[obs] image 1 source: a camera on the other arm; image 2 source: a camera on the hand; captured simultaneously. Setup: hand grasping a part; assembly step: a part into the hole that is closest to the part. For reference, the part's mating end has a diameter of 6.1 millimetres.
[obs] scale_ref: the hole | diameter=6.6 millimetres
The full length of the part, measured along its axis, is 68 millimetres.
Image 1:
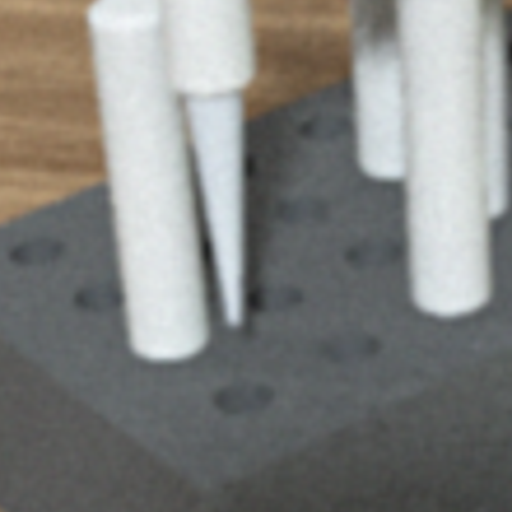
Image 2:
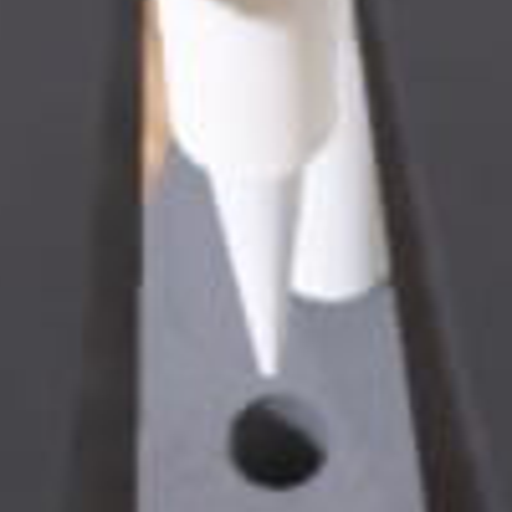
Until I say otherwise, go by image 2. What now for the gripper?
It's lined up and straight, so push it straight in.
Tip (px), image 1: [234, 320]
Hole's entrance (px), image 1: [244, 397]
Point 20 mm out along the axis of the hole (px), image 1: [227, 234]
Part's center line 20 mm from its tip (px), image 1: [218, 149]
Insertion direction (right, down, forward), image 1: [0.11, 0.76, 0.64]
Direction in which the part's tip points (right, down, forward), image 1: [0.10, 0.76, 0.64]
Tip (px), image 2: [271, 366]
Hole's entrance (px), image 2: [278, 441]
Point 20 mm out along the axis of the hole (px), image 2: [266, 282]
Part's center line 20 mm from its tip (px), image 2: [260, 191]
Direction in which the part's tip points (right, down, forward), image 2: [0.04, 0.68, 0.73]
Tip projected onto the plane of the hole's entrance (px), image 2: [277, 439]
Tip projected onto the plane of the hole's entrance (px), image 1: [242, 397]

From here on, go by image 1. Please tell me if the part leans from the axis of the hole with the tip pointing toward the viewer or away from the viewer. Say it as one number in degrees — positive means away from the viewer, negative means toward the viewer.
0

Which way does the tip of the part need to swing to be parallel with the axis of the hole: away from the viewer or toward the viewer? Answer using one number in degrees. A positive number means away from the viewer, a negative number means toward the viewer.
0
